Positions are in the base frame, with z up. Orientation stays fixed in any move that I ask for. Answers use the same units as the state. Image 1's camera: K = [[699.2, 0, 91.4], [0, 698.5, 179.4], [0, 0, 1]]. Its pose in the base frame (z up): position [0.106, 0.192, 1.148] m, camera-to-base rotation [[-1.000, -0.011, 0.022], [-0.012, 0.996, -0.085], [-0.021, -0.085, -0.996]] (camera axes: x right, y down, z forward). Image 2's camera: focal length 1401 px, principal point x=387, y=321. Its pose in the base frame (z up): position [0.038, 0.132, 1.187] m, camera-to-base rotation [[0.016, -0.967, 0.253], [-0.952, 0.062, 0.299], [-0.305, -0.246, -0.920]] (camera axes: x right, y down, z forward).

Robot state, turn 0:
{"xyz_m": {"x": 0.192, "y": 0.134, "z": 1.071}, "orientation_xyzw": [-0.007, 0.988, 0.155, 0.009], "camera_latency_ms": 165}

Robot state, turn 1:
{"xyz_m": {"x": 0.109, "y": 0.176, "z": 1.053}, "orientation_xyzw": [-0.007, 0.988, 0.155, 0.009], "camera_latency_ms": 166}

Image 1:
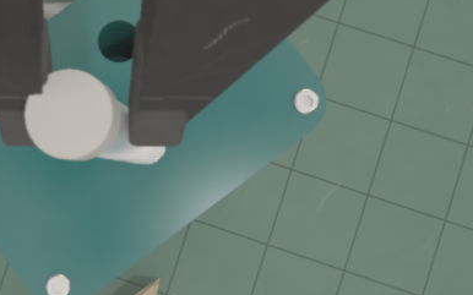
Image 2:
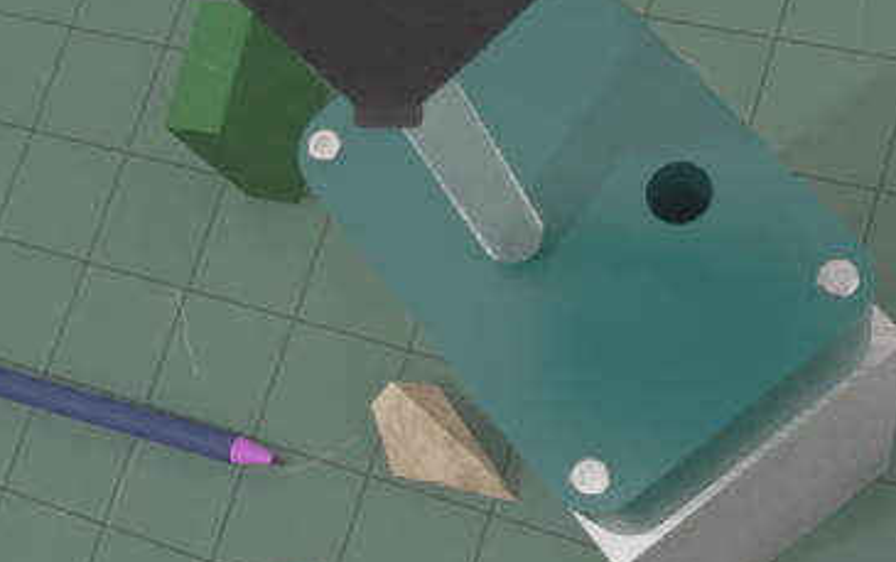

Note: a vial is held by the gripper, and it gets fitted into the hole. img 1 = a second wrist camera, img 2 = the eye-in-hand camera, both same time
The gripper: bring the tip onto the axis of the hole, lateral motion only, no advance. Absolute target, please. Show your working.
Now at {"x": 0.109, "y": 0.176, "z": 1.053}
Move by {"x": 0.006, "y": -0.022, "z": 0.000}
x: 0.109 + 0.006 = 0.115
y: 0.176 - 0.022 = 0.154
z: 1.053 + 0.000 = 1.053
Answer: {"x": 0.115, "y": 0.154, "z": 1.053}

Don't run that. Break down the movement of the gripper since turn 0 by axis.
{"x": -0.083, "y": 0.042, "z": -0.018}

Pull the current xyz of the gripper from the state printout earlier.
{"x": 0.109, "y": 0.176, "z": 1.053}
